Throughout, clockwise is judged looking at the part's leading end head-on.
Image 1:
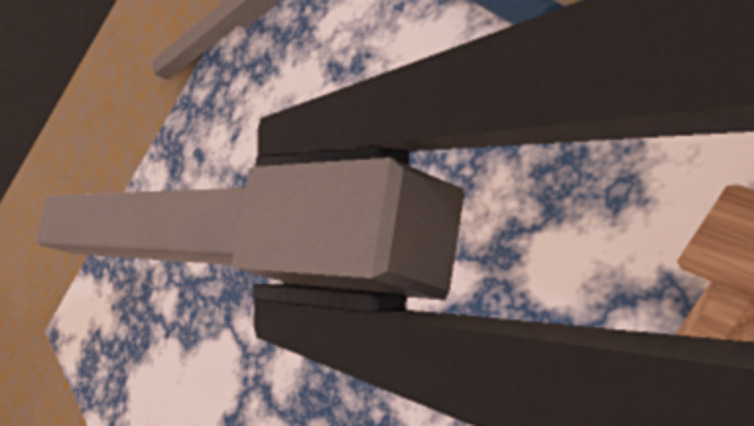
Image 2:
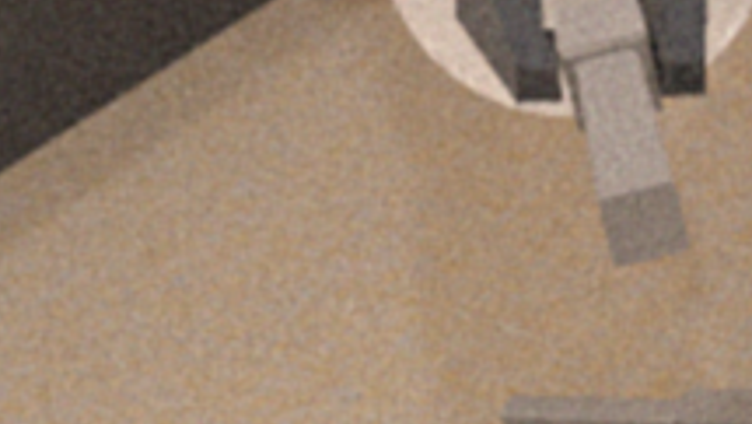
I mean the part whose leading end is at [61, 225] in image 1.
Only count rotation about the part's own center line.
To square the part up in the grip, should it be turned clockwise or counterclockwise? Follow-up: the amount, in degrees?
12° clockwise

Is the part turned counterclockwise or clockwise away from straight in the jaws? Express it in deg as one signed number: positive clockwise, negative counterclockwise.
-12

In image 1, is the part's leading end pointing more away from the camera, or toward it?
away

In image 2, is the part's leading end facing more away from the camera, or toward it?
toward
